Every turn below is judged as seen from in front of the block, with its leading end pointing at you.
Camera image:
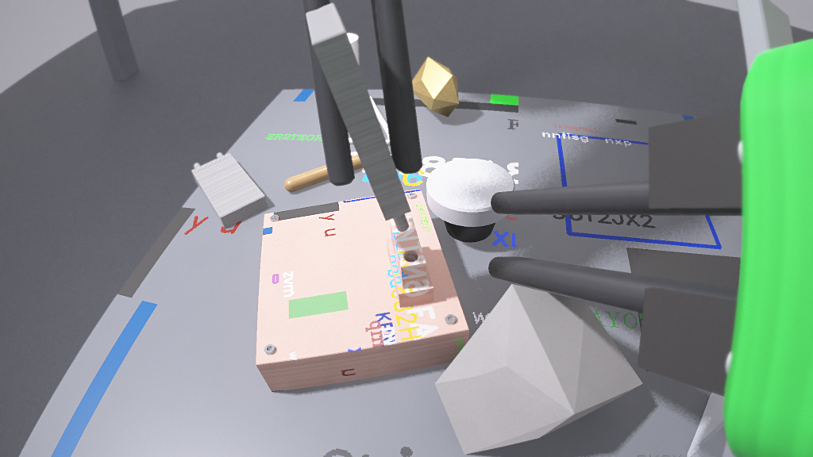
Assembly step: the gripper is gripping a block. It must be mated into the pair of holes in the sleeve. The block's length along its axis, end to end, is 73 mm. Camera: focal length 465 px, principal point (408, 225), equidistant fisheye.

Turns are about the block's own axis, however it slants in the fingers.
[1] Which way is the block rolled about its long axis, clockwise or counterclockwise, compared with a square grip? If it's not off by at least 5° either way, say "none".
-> none
